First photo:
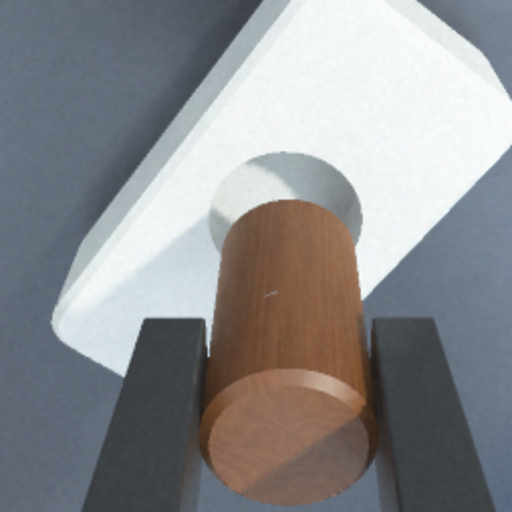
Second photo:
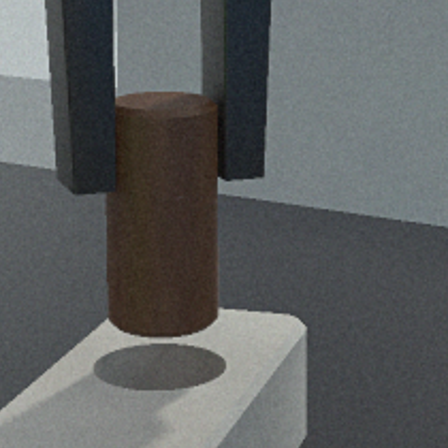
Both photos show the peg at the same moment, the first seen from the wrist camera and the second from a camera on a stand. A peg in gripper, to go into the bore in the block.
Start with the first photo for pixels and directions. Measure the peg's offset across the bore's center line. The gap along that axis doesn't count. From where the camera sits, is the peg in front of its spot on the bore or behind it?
behind
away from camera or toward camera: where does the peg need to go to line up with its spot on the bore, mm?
toward camera, 1.0 mm
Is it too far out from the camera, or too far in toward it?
Too far out from the camera, 1.0 mm.
